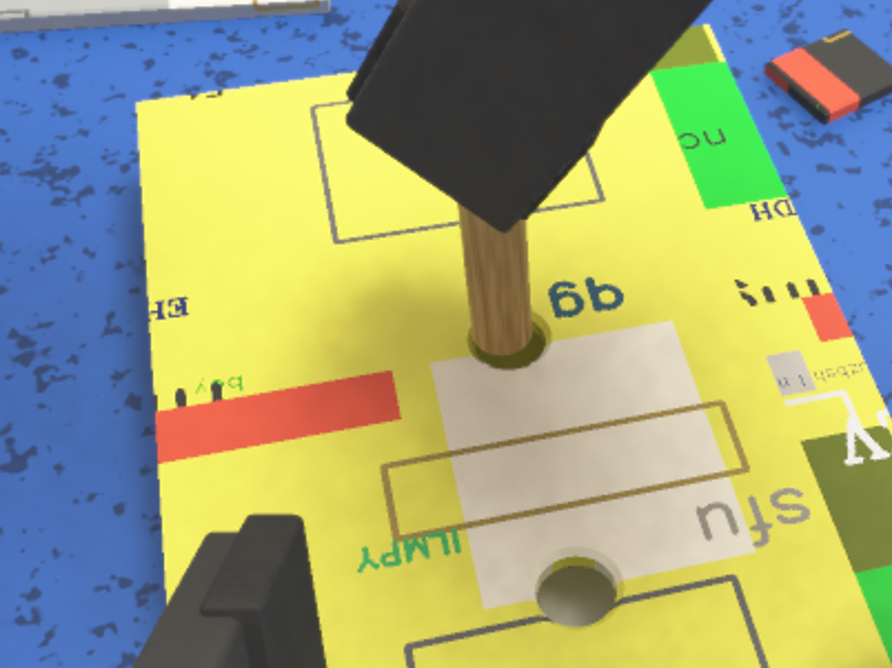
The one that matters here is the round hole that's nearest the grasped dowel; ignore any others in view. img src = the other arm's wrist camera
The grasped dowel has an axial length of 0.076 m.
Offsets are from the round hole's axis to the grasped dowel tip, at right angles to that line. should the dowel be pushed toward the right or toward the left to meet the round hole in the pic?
toward the right
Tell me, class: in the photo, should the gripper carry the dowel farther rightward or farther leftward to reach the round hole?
It should carry it farther rightward.
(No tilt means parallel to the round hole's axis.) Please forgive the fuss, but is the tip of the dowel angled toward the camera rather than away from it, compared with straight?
No
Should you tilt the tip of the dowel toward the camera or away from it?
toward
